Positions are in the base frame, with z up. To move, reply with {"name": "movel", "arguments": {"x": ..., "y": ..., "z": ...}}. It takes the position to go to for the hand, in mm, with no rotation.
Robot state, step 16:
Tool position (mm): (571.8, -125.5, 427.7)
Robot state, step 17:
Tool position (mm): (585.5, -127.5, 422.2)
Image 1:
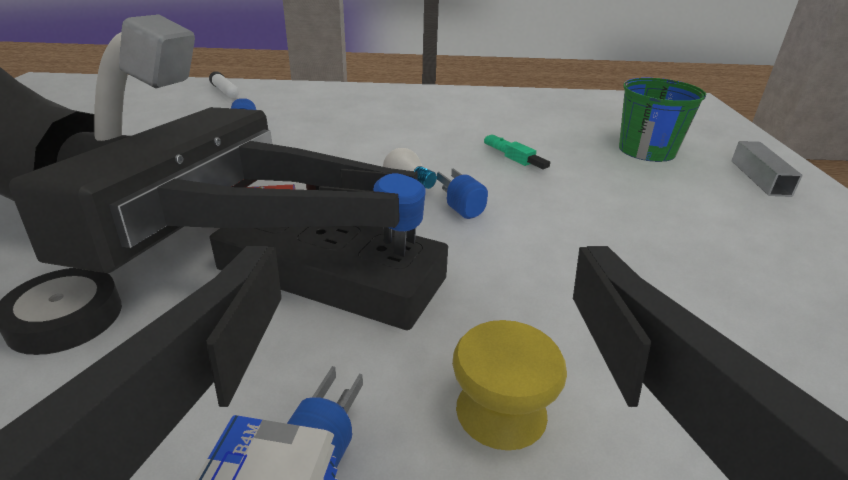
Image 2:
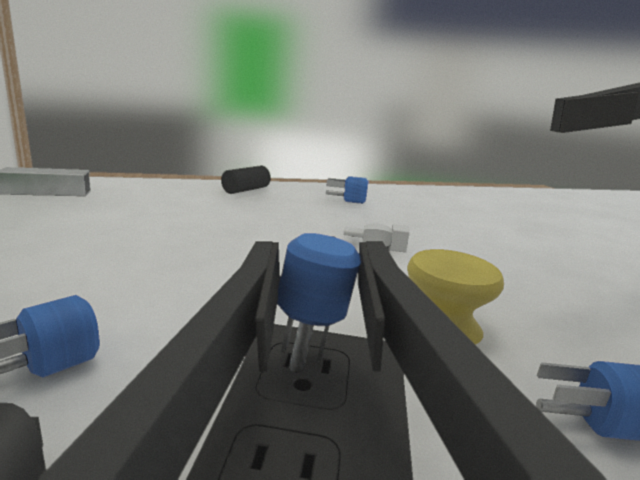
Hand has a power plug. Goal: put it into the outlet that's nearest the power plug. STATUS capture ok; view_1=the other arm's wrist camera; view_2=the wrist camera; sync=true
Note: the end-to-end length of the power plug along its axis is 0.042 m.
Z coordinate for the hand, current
422.2 mm

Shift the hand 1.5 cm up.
{"name": "movel", "arguments": {"x": 585.5, "y": -127.5, "z": 437.2}}

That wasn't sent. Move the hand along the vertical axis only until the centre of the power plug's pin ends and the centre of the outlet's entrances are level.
{"name": "movel", "arguments": {"x": 585.5, "y": -127.5, "z": 419.5}}

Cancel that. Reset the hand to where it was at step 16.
{"name": "movel", "arguments": {"x": 571.8, "y": -125.5, "z": 427.7}}
